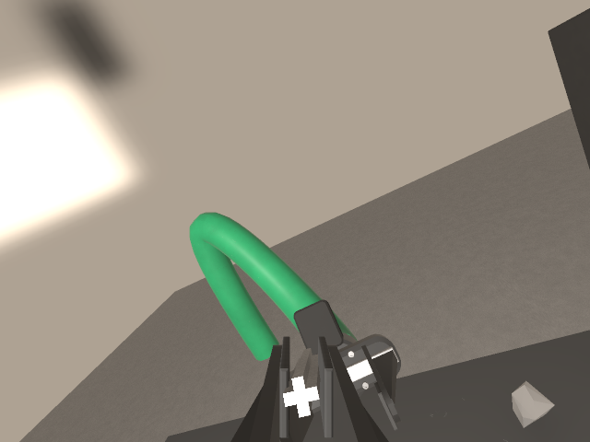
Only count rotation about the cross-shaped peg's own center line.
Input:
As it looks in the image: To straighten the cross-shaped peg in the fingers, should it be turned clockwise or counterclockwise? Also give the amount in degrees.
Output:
clockwise, 13 degrees
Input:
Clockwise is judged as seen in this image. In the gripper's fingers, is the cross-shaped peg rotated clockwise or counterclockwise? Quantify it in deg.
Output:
counterclockwise, 13 degrees
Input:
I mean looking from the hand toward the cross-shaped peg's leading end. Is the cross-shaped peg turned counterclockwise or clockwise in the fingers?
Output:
counterclockwise
